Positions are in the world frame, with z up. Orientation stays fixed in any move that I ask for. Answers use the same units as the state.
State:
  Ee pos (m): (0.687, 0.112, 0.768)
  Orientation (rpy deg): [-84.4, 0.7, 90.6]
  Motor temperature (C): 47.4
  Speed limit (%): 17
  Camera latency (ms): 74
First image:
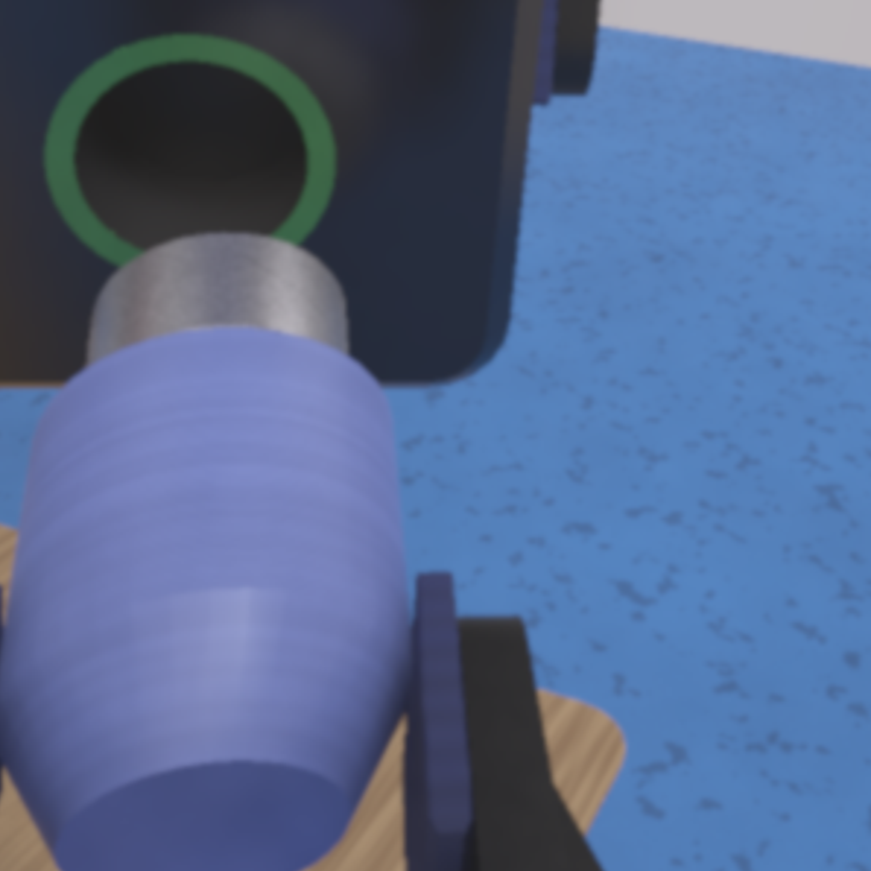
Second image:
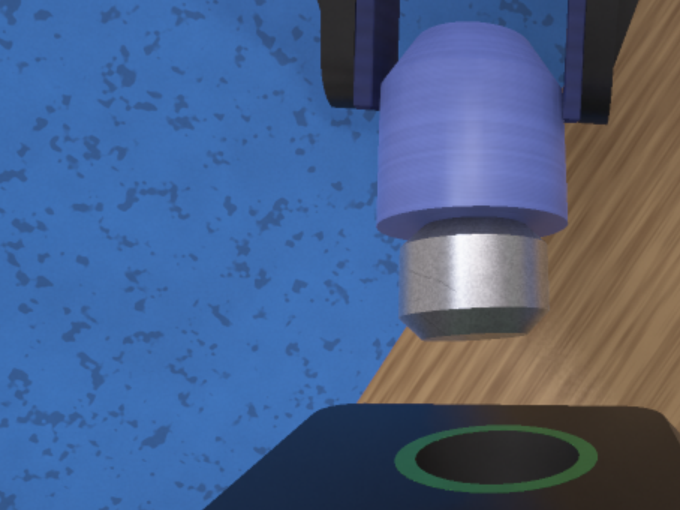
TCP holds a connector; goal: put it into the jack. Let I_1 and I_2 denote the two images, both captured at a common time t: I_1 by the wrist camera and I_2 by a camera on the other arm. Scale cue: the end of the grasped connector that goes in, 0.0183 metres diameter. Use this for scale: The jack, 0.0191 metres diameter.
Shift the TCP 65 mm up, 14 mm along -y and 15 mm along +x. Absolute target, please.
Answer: (0.702, 0.098, 0.833)
